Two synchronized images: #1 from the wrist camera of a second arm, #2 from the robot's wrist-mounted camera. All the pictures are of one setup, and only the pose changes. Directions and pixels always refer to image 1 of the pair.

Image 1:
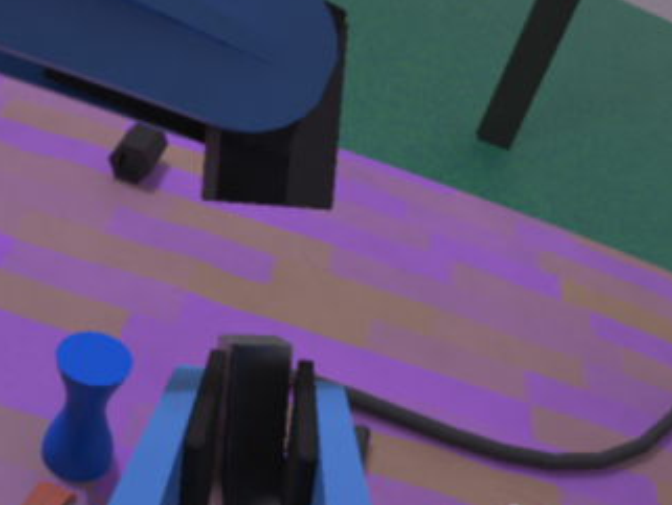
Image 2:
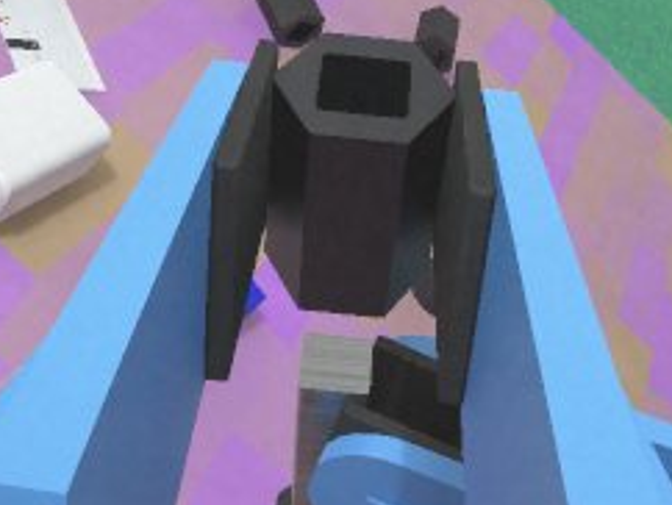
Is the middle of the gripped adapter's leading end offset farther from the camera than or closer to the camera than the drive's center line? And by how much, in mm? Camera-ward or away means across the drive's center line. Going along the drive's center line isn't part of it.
0.0 mm

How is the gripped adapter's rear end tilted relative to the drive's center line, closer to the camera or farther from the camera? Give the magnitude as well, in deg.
0°

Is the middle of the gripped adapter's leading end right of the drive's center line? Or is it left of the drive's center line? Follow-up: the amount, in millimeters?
0.0 mm

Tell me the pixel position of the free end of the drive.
[255, 339]

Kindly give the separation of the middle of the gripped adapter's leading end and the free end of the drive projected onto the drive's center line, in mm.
20.2 mm

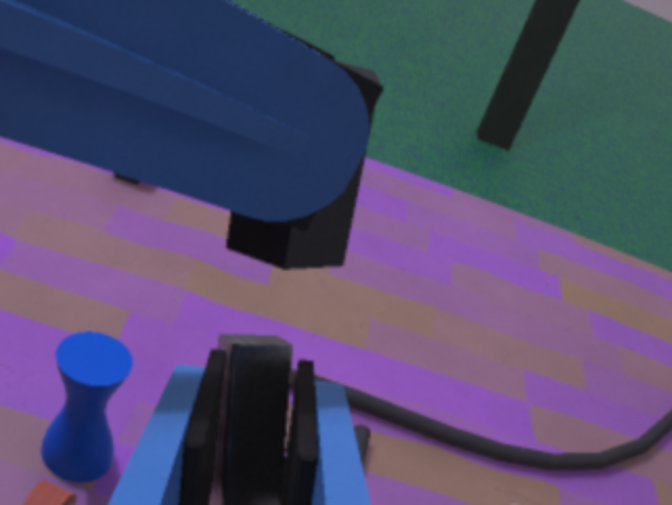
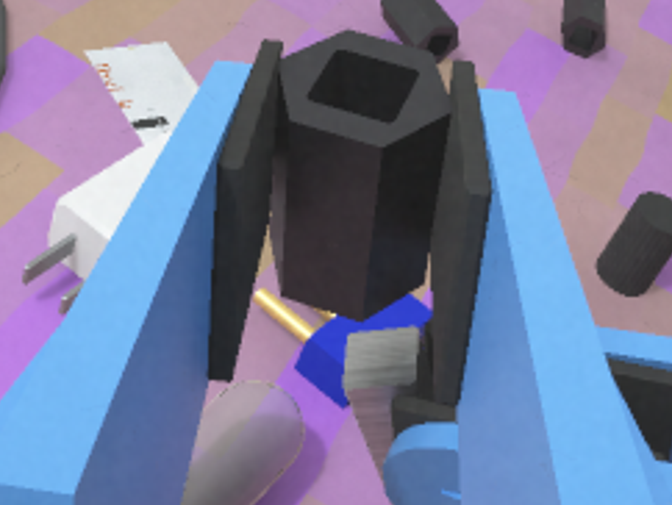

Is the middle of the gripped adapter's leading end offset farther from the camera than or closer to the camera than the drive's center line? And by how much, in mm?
Farther, 2.4 mm

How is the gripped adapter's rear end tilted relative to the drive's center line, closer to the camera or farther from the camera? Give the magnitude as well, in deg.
Closer, 17°

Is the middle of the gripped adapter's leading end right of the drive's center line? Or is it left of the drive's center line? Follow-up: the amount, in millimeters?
Right, 3.4 mm

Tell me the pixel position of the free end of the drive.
[255, 339]

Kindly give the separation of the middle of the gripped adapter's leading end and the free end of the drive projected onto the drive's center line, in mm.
14.2 mm

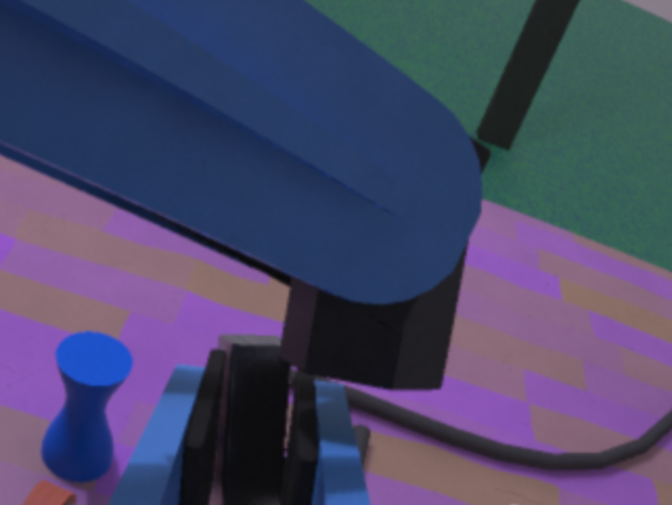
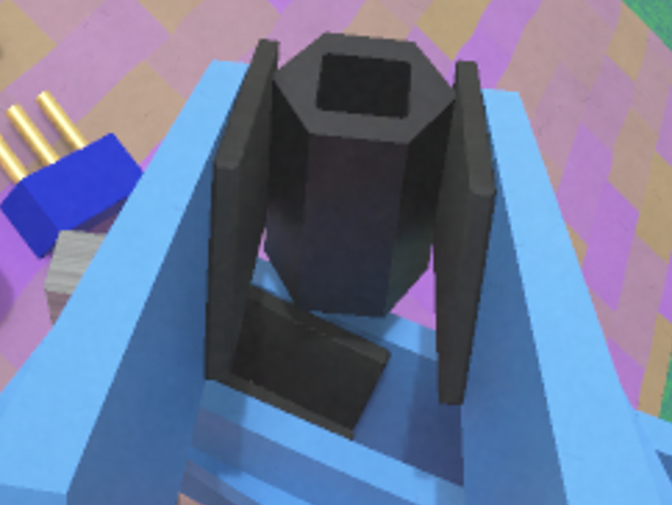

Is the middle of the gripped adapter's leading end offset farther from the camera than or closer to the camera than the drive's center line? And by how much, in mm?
Closer, 28.2 mm

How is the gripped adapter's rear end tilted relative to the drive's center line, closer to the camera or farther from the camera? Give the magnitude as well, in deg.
Farther, 3°

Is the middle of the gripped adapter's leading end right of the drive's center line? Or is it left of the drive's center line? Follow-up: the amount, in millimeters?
Right, 14.2 mm

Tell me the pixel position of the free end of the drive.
[255, 339]

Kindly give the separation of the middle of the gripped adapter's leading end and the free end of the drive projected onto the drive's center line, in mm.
1.0 mm

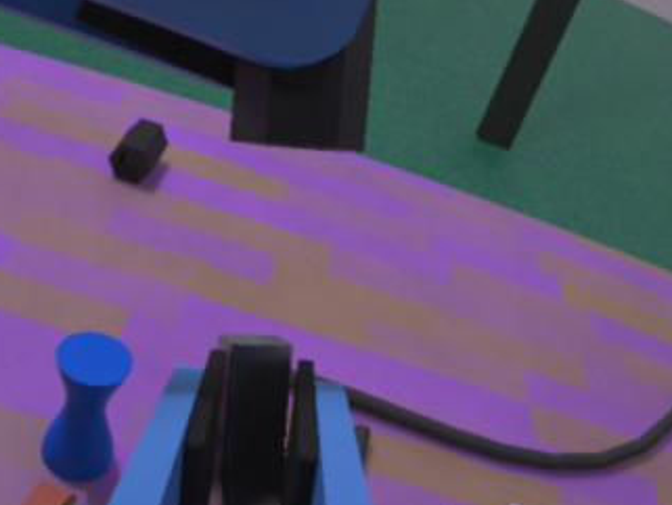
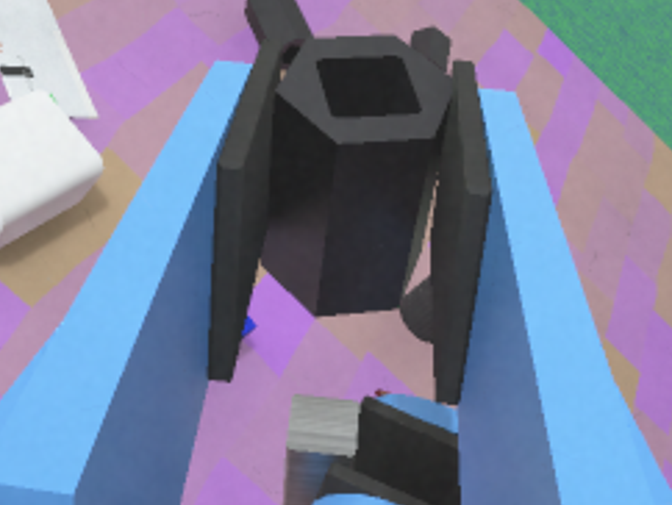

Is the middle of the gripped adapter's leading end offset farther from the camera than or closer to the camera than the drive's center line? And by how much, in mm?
Farther, 1.1 mm

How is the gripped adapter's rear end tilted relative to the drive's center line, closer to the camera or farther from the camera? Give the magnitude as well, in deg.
Closer, 1°

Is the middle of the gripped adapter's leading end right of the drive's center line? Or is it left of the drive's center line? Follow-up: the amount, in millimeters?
Right, 3.9 mm

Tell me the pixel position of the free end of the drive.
[255, 339]

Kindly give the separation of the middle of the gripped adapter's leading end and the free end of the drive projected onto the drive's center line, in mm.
29.3 mm

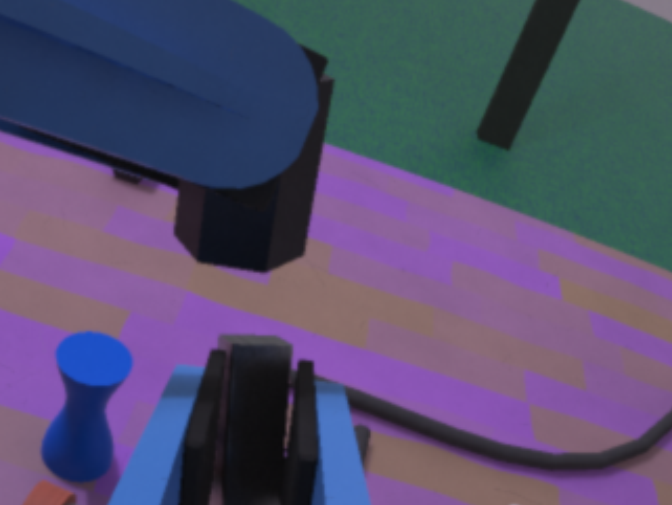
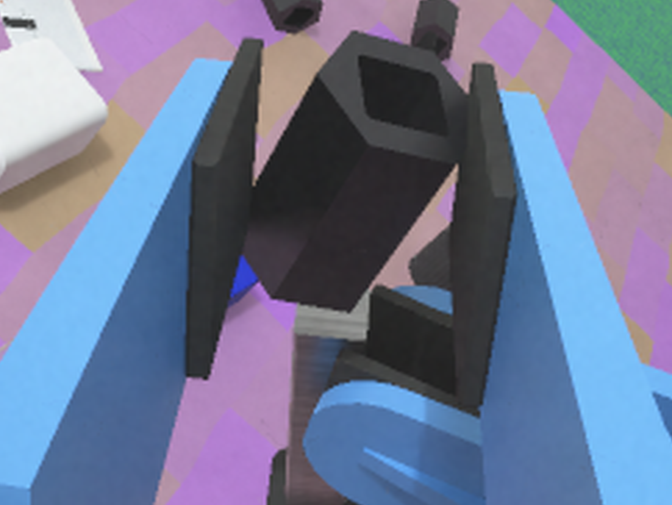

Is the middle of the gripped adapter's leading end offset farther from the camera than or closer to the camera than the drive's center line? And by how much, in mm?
Farther, 3.2 mm

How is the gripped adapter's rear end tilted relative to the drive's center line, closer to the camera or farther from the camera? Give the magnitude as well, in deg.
Closer, 20°

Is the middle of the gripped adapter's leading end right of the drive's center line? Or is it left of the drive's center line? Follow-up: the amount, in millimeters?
Left, 3.6 mm

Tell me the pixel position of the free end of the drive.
[255, 339]

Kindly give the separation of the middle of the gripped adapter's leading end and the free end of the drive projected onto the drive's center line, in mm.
13.6 mm

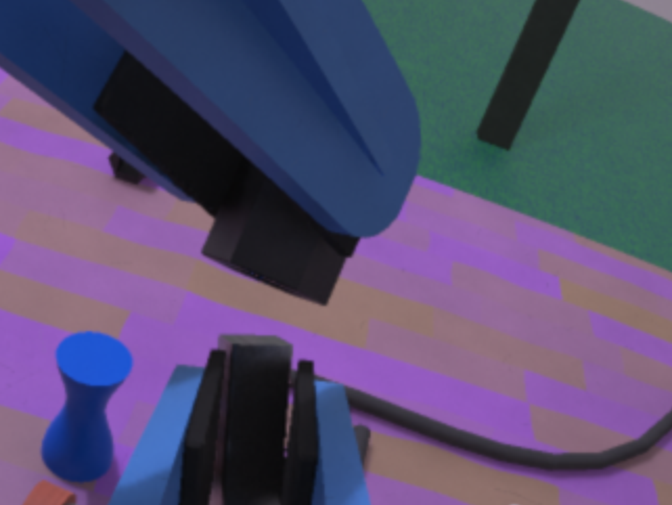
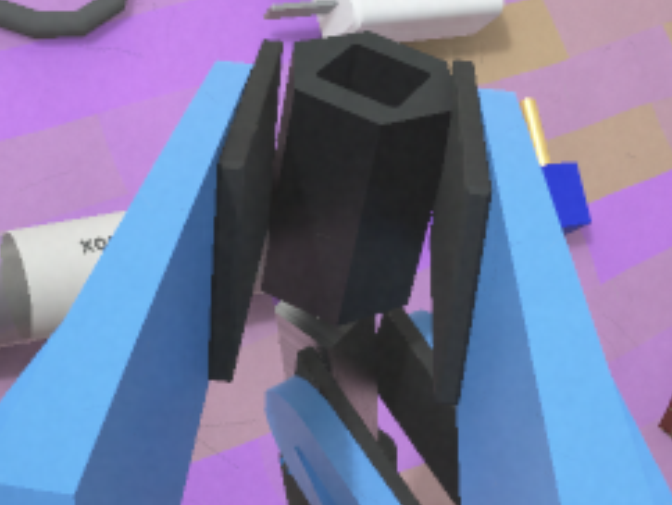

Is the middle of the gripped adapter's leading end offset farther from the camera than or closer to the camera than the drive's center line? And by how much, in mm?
Closer, 1.7 mm

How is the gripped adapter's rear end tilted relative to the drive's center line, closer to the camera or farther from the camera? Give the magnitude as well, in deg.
Farther, 8°

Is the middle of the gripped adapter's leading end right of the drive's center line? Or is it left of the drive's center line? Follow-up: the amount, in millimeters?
Right, 0.5 mm

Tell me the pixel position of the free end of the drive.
[255, 339]

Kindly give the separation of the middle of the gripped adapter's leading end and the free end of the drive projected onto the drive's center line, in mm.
9.1 mm
